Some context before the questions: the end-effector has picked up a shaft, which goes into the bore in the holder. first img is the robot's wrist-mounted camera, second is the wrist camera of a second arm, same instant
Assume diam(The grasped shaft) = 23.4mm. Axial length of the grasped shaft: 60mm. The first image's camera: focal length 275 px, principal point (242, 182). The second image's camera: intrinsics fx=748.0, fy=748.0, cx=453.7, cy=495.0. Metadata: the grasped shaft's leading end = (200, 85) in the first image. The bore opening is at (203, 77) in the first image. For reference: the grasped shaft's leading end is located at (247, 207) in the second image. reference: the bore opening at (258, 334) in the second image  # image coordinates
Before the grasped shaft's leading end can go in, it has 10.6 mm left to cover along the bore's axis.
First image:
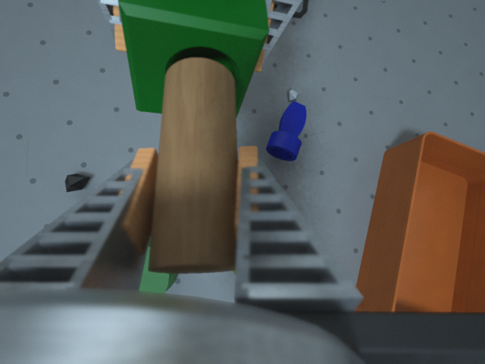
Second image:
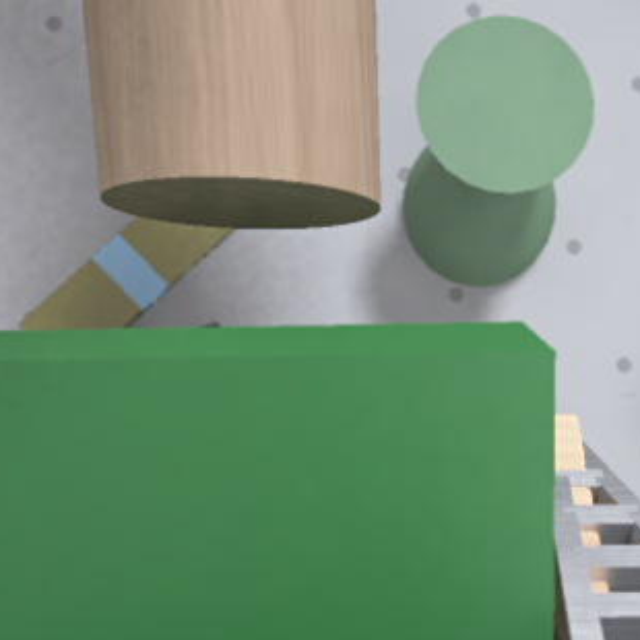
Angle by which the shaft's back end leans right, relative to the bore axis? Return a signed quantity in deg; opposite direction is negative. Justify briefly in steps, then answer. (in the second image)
Leading end at (247, 207)
10 mm back along its center line: (240, 83)
If it were straight, that would be at (238, 83)
The difference has a component of 1.1 px right
At about 12.26 px/mm, that's 1.1 / 12.26 = 0.1 mm
Its back end leans asin(0.1 / 10) = 1° that way, so its leading end points left
Answer: 1

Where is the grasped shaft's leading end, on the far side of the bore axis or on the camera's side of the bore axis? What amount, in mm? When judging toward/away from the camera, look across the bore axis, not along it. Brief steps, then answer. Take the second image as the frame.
The second image: leading end at (247, 207), bore at (258, 334)
The first image: leading end at (200, 85), bore at (203, 77)
Let g be the gap along the axis, d the offset away from the second image's camera, and s the offset to the right in the second image
s ≈ -0.3 mm
In the second image it looks 10.8 mm out along the axis: 1.0 g - 0.03 d = 10.8
In the first image it looks 2.5 mm out along the axis: 0.73 g + 0.68 d + 0.11 s = 2.5
Solving: g = 10.6 mm, d = -7.6 mm
Answer: camera's side, 7.6 mm
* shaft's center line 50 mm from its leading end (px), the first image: (197, 231)
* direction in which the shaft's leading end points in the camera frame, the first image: [-0.04, -0.92, 0.38]
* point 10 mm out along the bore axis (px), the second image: (251, 228)
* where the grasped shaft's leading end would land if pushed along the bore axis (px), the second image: (255, 331)
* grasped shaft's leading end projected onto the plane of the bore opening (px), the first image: (200, 61)
